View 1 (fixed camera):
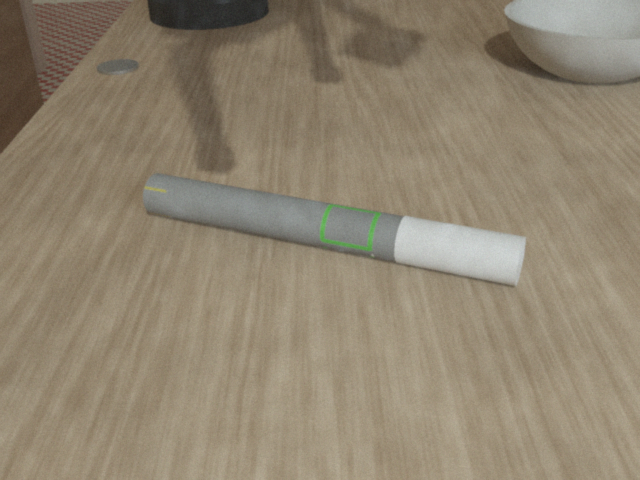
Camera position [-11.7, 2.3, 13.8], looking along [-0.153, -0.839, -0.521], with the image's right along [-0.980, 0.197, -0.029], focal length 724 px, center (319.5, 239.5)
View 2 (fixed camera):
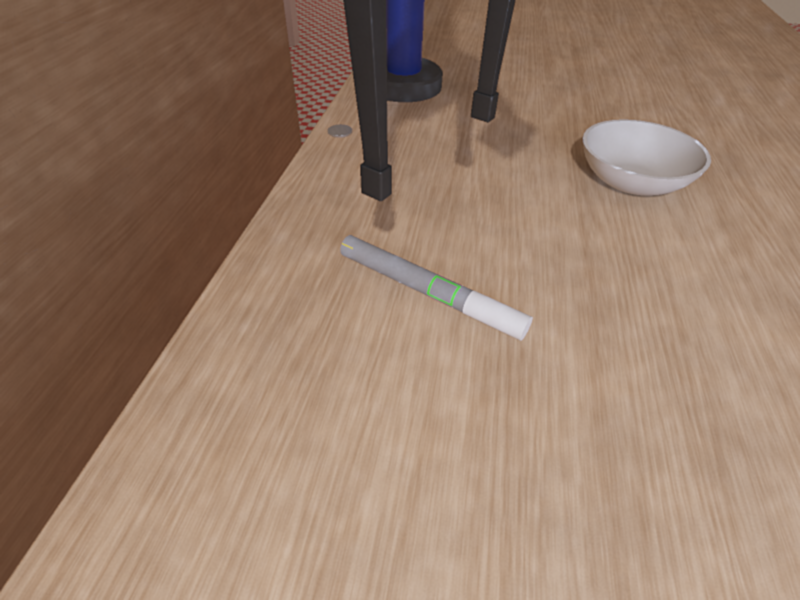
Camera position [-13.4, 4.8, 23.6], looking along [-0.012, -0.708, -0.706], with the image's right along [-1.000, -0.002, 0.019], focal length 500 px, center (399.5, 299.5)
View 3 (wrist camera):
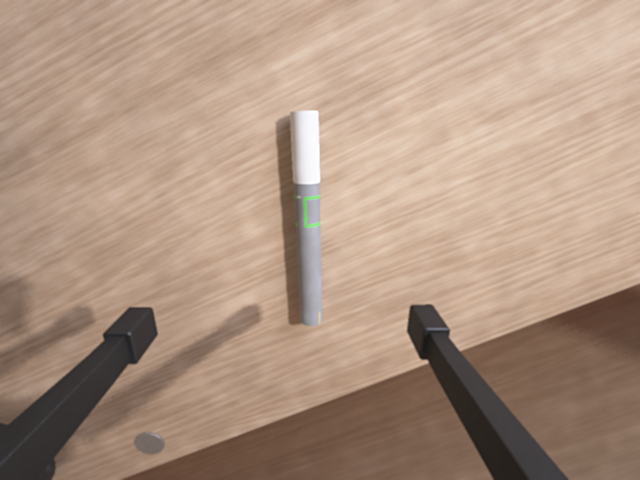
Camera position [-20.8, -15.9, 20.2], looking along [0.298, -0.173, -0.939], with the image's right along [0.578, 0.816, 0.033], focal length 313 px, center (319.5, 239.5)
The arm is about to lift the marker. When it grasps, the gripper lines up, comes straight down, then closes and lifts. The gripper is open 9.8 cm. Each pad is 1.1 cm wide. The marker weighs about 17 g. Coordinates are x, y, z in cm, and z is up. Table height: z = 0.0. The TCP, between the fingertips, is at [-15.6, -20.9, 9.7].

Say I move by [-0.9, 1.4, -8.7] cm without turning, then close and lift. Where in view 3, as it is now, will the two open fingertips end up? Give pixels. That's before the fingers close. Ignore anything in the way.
[226, 219] and [380, 219]

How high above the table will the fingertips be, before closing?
1.0 cm

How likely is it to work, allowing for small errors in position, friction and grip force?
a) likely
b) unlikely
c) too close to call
c

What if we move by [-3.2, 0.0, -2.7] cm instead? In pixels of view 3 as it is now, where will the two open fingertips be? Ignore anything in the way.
[130, 234] and [354, 234]

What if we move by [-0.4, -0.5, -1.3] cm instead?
[154, 302] and [384, 300]

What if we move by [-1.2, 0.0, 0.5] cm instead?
[124, 306] and [395, 303]

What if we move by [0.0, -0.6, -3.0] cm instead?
[175, 291] and [379, 289]

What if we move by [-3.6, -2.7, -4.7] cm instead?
[108, 245] and [301, 244]

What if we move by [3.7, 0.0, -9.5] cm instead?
[255, 277] and [393, 276]

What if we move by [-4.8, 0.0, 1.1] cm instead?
[25, 235] and [343, 234]
